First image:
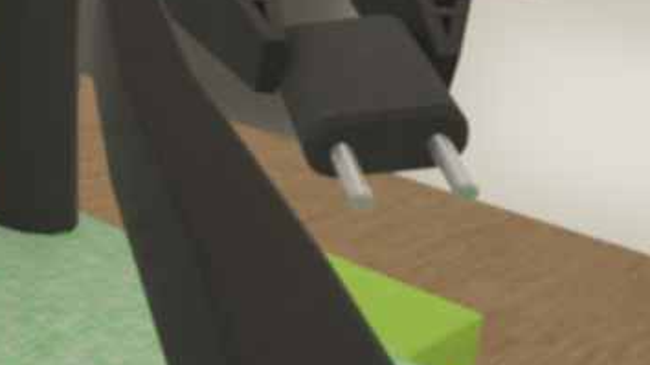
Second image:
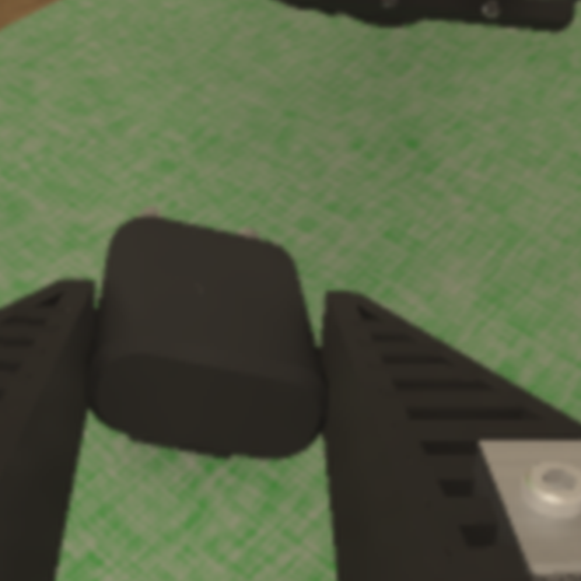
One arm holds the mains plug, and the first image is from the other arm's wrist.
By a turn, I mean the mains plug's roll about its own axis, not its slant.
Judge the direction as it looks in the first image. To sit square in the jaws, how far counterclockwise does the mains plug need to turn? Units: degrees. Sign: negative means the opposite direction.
-11.8

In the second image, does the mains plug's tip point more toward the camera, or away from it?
Away

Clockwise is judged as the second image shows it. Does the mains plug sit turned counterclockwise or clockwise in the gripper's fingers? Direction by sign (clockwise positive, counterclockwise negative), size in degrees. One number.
11.8
